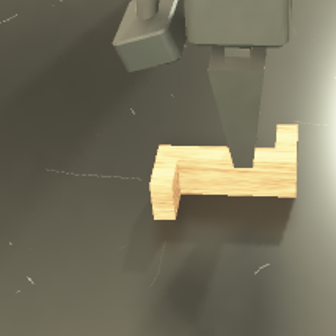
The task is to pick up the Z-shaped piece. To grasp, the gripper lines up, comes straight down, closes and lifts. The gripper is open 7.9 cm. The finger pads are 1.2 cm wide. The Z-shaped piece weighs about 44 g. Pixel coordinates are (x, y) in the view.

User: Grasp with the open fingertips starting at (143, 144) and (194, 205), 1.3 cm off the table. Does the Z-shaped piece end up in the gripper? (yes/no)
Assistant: yes
